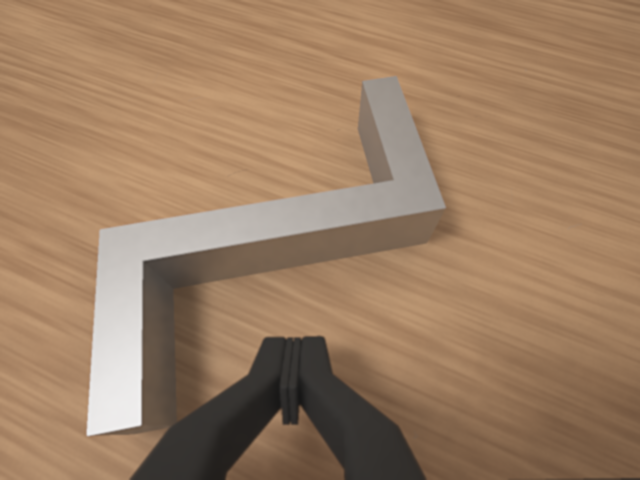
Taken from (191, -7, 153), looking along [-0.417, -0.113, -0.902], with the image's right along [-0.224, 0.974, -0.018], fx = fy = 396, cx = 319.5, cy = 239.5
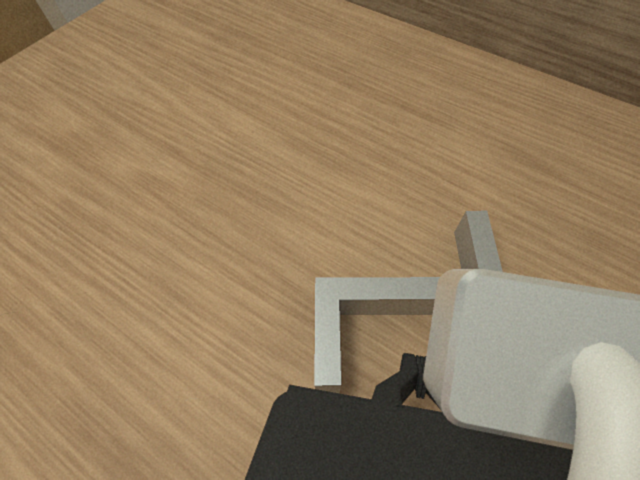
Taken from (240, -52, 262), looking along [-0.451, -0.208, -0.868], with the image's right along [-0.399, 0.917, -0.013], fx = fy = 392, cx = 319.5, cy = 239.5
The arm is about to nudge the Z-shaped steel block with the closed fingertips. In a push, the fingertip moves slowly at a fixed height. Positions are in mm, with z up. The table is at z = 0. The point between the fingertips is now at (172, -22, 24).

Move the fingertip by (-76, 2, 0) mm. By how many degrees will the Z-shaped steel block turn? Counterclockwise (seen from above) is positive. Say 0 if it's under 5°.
15

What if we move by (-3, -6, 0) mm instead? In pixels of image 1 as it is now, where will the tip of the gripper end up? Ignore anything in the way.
(277, 339)

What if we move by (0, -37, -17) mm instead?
(200, 338)

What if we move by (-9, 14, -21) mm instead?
(342, 348)

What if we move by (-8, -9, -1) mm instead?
(275, 322)
